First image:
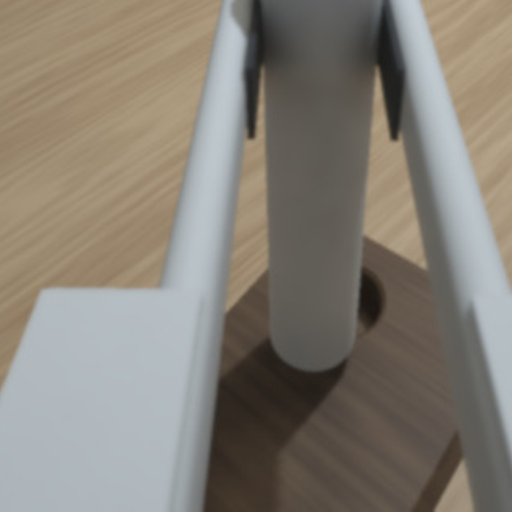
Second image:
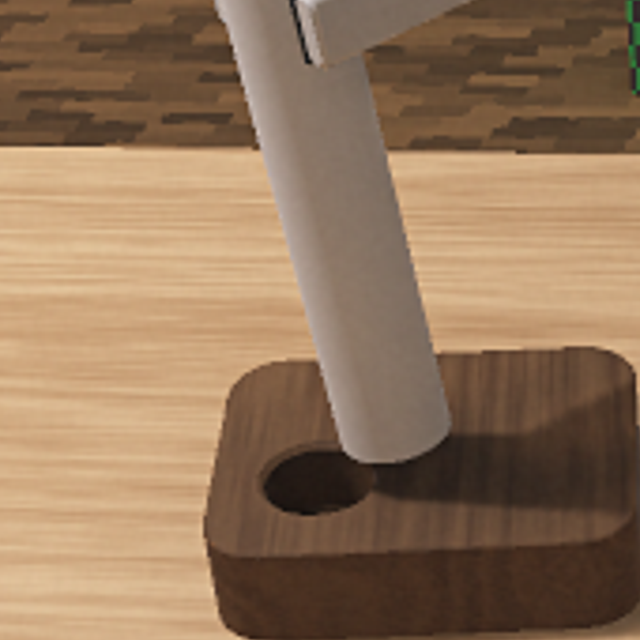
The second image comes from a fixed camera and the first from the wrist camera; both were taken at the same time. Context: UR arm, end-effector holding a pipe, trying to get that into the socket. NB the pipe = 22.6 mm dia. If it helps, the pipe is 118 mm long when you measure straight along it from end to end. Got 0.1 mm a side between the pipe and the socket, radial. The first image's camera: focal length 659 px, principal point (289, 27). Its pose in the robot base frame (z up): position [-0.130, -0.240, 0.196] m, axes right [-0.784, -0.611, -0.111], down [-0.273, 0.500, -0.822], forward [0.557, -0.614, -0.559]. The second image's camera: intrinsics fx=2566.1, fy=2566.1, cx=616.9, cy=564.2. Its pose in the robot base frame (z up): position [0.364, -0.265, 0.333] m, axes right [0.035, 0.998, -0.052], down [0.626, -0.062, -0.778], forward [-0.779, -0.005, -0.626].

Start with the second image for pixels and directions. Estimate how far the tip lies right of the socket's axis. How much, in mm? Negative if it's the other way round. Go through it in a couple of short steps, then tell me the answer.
Tip at (396, 431), socket at (319, 477)
Gap along the axis ≈ 8.5 mm
Pushed straight in, it lands at (400, 465)
Its miss has a component of 82.0 px right
Scale that way ≈ 4.92 px/mm
Offset = 82.0 / 4.92 = 16.7 mm
Answer: 16.7
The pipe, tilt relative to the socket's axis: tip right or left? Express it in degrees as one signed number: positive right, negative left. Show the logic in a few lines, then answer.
Tip at (396, 431)
50 mm back along its center line: (340, 214)
If it were straight, that would be at (368, 218)
The difference has a component of 27.1 px left
At about 5.27 px/mm, that's 27.1 / 5.27 = 5.1 mm
Its top leans asin(5.1 / 50) = 6° that way, so its tip points right
Answer: 6
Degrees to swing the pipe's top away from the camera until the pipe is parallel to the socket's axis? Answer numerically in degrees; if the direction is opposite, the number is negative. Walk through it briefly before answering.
If it were straight, the pipe would be seen about 55° from end-on
It's seen about 58° from end-on
Its top leans 58 - 55 = 3° away from the camera, so its tip points toward the camera
Answer: -3
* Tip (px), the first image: (312, 330)
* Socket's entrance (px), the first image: (342, 298)
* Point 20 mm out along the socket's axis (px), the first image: (337, 255)
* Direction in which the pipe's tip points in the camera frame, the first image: [0.00, 0.86, 0.52]
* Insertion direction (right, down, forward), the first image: [0.11, 0.82, 0.56]
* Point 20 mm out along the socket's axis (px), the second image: (306, 396)
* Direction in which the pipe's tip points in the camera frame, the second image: [0.16, 0.80, 0.58]
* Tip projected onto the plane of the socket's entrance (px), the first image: (315, 347)
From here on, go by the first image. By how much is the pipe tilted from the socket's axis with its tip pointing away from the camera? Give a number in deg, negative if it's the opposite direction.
-3
